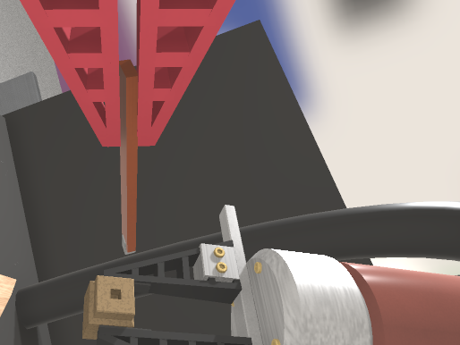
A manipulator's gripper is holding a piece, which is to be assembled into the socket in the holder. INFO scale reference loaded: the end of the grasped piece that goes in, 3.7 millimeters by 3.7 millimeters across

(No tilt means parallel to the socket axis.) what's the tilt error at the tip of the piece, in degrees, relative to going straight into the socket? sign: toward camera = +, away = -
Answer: -6.2°
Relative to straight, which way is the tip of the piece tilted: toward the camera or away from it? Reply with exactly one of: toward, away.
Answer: away
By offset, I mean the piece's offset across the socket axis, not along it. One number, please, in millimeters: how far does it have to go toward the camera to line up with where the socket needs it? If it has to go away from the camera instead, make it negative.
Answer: -0.8 mm
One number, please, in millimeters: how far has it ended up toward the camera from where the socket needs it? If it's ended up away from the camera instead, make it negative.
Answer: +0.8 mm
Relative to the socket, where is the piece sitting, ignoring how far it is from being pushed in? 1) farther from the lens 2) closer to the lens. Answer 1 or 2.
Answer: 2
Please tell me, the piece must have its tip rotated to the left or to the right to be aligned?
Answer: To the left.
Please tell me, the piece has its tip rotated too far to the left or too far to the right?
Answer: Too far to the right.
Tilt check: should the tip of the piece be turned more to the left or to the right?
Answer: left
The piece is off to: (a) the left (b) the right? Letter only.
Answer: a
